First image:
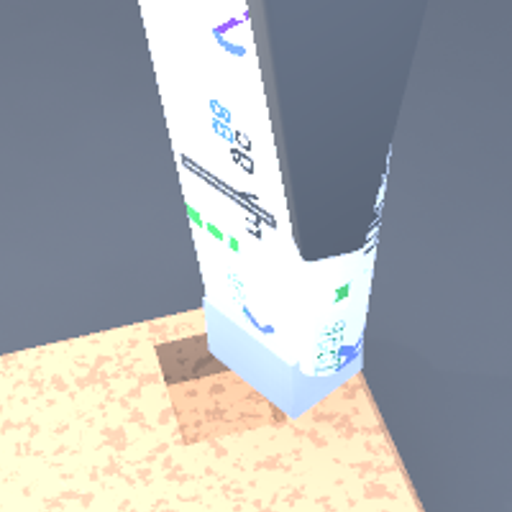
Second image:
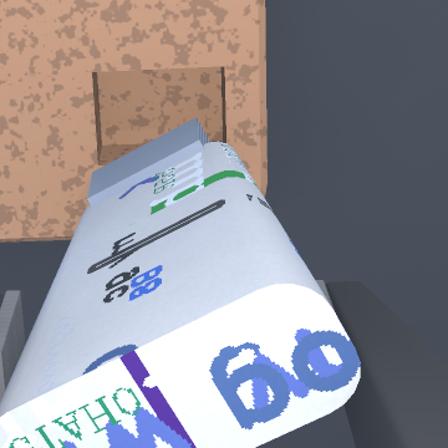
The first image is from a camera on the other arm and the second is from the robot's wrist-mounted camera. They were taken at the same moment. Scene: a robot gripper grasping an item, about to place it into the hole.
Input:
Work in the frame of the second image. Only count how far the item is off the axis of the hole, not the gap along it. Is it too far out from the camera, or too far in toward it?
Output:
Too far out from the camera, 13.7 mm.
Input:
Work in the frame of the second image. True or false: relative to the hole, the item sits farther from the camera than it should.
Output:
True
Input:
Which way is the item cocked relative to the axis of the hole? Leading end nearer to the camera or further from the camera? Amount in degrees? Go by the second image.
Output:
0°
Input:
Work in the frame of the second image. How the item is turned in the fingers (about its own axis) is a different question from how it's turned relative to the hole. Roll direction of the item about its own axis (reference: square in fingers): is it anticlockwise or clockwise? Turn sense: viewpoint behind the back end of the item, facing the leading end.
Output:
Anticlockwise
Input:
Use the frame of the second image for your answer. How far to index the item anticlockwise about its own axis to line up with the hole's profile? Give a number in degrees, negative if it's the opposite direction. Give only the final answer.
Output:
-27
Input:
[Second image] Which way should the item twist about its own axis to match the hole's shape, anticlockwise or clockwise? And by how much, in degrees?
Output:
Clockwise, 27°
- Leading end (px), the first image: (284, 363)
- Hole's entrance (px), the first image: (218, 381)
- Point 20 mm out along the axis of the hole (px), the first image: (210, 311)
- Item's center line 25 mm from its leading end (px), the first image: (279, 273)
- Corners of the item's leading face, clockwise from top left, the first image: (213, 354), (276, 311), (358, 372), (294, 420)
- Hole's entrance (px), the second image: (160, 116)
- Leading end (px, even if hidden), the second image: (164, 178)
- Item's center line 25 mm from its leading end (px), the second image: (165, 225)
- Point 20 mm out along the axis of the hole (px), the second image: (160, 147)
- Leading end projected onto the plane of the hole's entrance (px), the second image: (164, 178)
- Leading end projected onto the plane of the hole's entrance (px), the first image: (284, 364)
